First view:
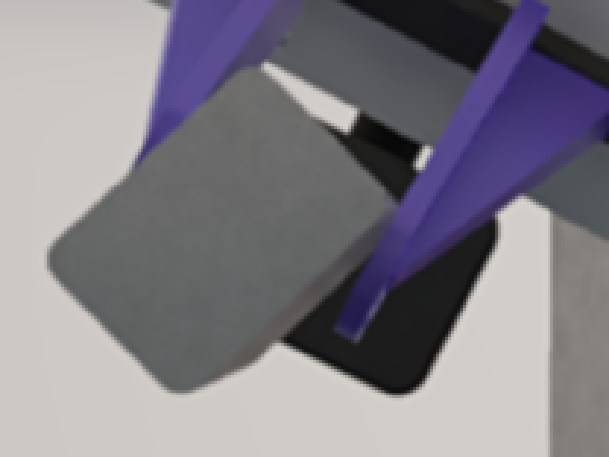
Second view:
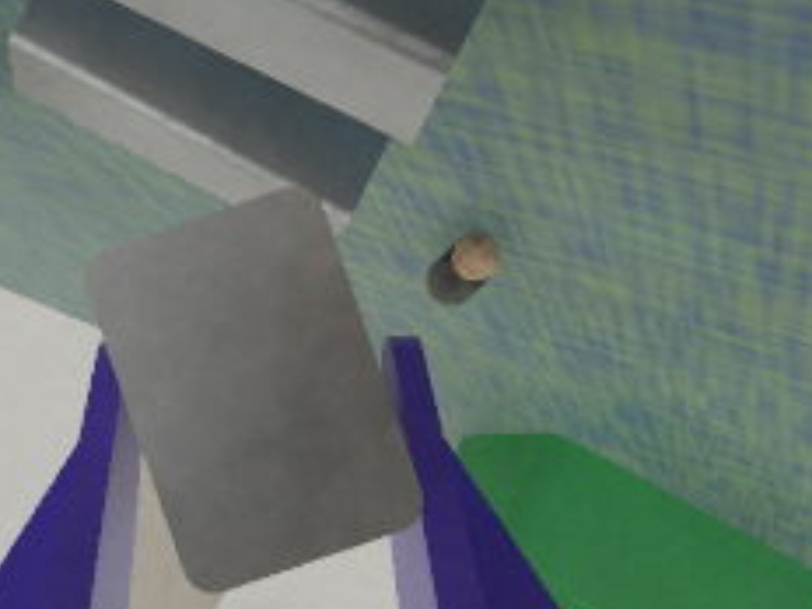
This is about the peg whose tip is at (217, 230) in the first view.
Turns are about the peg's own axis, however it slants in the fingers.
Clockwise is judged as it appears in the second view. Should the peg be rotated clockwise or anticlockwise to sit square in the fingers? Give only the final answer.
clockwise
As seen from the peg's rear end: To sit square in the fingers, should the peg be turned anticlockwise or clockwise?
clockwise
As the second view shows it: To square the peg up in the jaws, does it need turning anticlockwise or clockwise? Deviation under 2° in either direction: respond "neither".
clockwise
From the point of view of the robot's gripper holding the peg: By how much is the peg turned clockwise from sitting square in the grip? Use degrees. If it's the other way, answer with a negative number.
-18
